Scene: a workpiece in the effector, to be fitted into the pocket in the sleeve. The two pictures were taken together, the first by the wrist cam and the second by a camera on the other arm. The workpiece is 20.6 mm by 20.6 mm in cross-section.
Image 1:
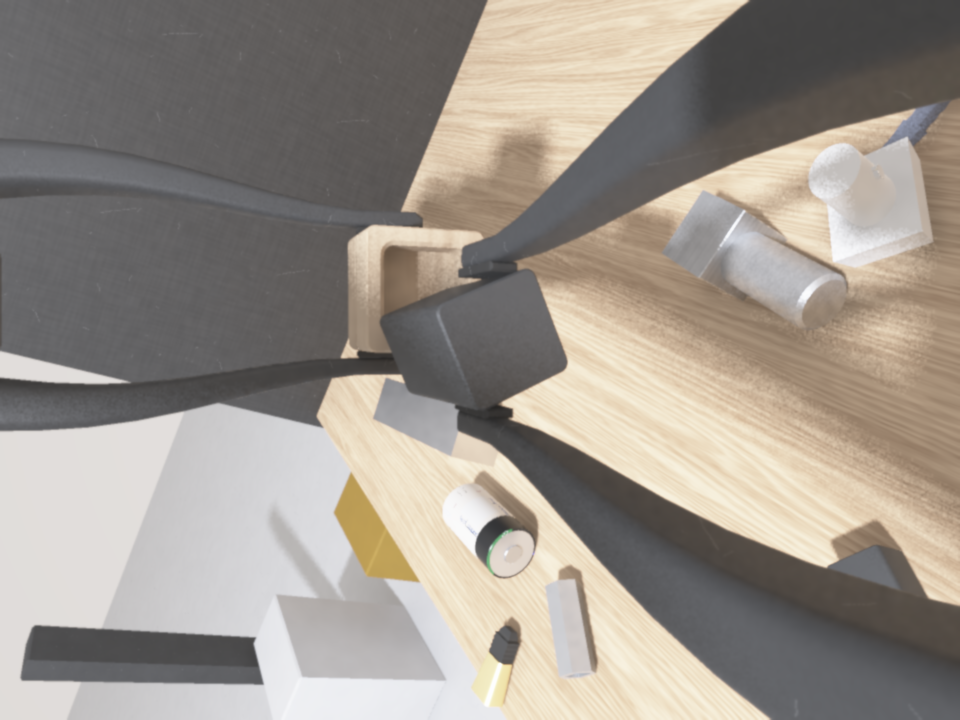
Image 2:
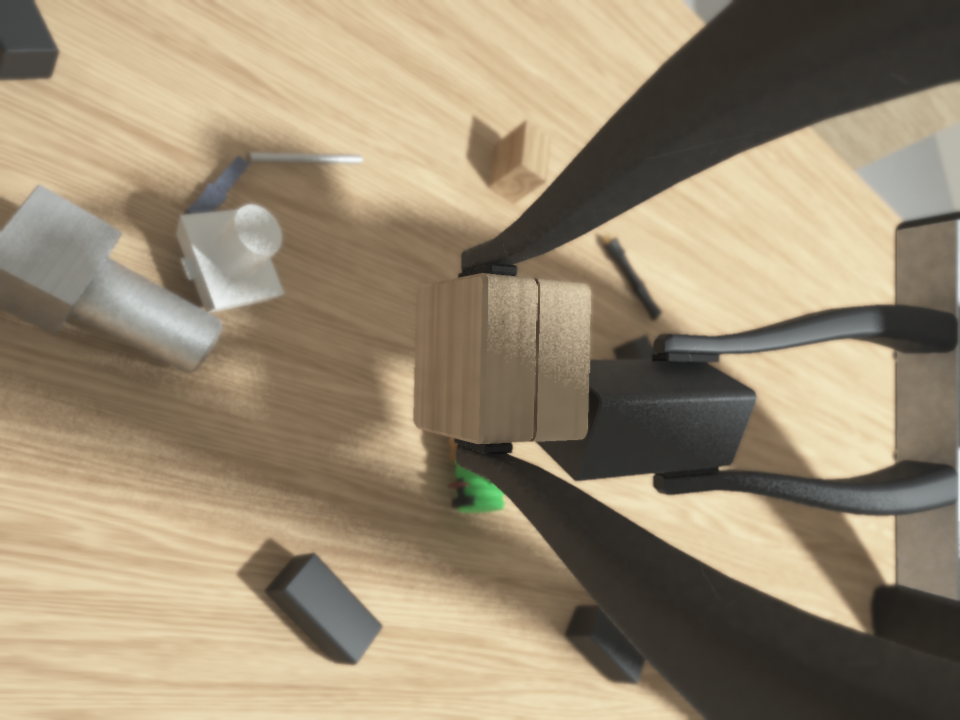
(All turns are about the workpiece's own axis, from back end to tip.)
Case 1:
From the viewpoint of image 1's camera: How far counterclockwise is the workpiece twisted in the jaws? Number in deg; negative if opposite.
+24.5
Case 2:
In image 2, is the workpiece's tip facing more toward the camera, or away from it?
Toward
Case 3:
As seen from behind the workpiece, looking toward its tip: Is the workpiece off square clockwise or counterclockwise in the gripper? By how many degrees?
Counterclockwise, 24.5 deg
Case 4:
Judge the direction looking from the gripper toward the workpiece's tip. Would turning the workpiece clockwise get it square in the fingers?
Yes
